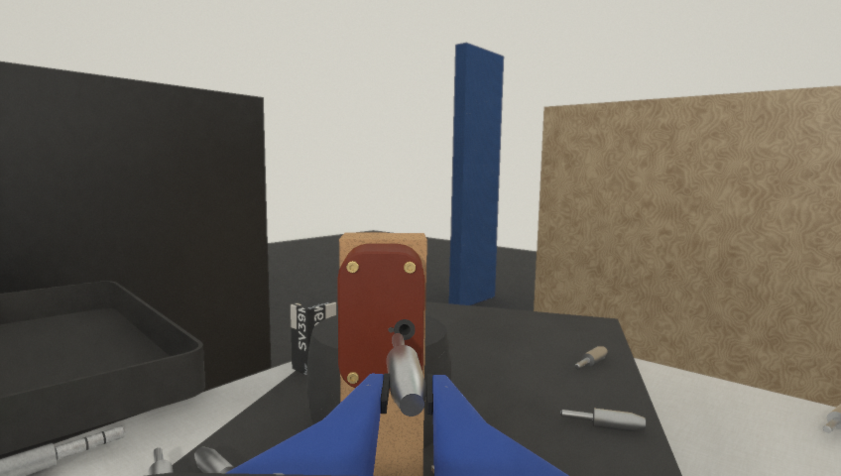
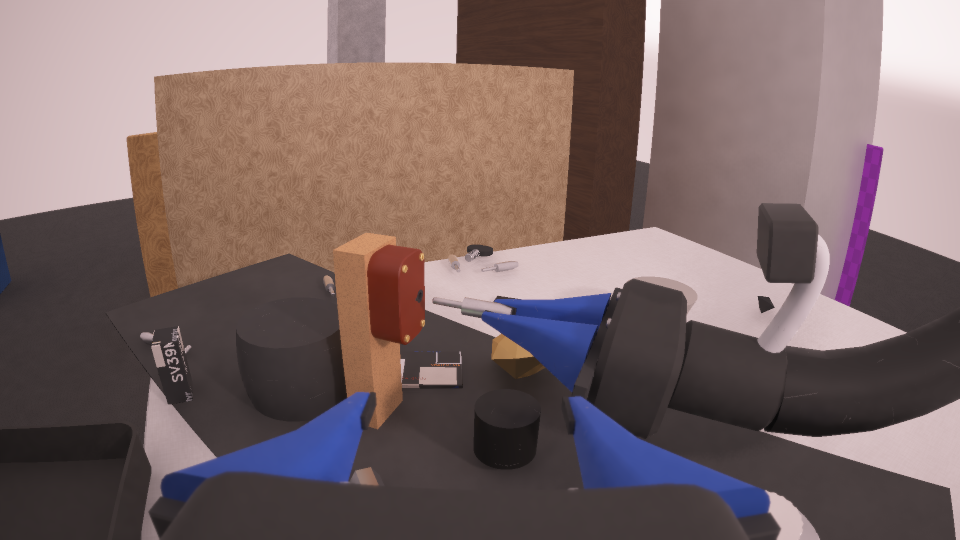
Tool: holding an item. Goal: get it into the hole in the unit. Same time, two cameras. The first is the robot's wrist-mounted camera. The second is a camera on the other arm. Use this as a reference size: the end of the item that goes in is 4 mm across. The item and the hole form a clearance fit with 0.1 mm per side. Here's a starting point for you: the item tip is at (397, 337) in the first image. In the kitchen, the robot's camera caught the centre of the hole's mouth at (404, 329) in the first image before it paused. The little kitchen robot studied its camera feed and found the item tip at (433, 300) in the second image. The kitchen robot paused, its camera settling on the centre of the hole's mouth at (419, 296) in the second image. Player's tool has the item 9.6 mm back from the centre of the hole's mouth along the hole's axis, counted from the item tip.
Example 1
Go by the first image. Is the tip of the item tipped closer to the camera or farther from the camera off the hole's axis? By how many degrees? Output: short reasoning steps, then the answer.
If it were straight, the item would be seen about 20° from end-on
It's seen about 23° from end-on
Its rear end leans 23 - 20 = 3° farther from the camera, so its tip points closer to the camera
Answer: 3 degrees closer

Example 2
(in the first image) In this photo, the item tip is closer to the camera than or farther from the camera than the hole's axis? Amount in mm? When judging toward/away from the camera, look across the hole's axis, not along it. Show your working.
The first image: tip at (397, 337), hole at (404, 329)
The second image: tip at (433, 300), hole at (419, 296)
Let g be the gap along the axis, d the offset away from the first image's camera, and s the offset to the right in the first image
s ≈ -2.6 mm
In the first image it looks 2.7 mm out along the axis: 0.32 g + 0.95 d + 0.02 s = 2.7
In the second image it looks 7.7 mm out along the axis: 0.91 g + 0.19 d + 0.36 s = 7.7
Solving: g = 9.6 mm, d = -0.3 mm
Answer: 0.3 mm closer

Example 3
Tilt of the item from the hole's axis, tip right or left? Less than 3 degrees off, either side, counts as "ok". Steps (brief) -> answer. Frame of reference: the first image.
Tip at (397, 337)
30 mm back along its center line: (406, 378)
If it were straight, that would be at (396, 373)
The difference has a component of 9.4 px right
At about 3.48 px/mm, that's 9.4 / 3.48 = 2.7 mm
Its rear end leans asin(2.7 / 30) = 5° that way, so its tip points left
Answer: Left
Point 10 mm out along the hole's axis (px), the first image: (404, 339)
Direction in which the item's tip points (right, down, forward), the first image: [-0.13, -0.19, 0.97]
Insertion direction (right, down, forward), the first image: [-0.04, -0.14, 0.99]
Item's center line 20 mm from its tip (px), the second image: (467, 306)
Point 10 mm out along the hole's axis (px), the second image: (435, 299)
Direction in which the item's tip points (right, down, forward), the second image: [-0.96, -0.16, 0.21]
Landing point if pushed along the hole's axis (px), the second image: (417, 297)
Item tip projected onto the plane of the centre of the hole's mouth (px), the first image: (397, 328)
